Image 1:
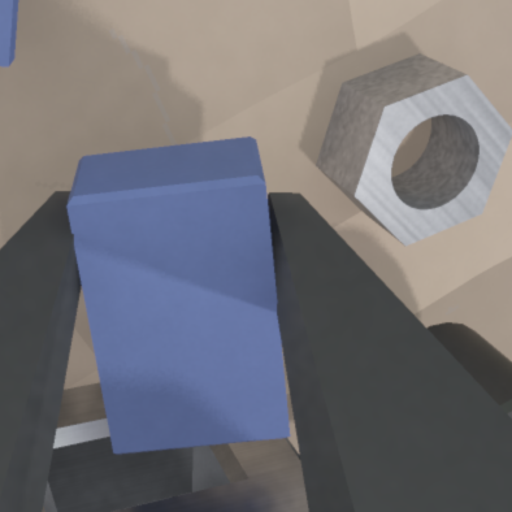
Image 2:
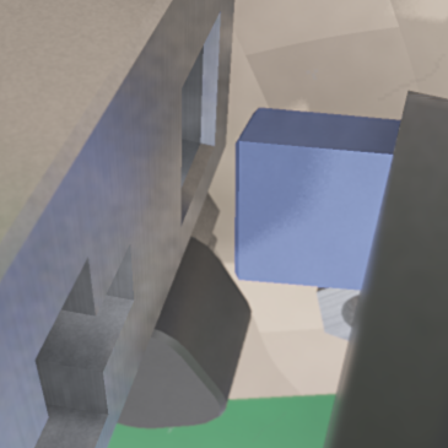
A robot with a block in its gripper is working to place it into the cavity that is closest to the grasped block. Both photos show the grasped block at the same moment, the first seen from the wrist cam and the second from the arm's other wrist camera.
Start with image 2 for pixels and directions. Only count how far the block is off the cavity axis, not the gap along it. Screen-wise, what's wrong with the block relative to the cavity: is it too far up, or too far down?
It's too far down on the screen.

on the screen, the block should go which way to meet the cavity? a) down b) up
b

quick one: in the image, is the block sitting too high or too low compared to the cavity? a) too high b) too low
b

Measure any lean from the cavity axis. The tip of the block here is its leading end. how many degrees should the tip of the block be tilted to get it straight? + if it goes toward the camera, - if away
+4°

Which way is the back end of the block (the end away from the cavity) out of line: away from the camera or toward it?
Toward it

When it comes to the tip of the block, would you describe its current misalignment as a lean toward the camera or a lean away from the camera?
Away

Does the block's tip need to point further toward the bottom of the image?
No

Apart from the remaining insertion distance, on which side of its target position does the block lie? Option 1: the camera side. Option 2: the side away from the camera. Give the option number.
2

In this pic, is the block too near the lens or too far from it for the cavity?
Too far
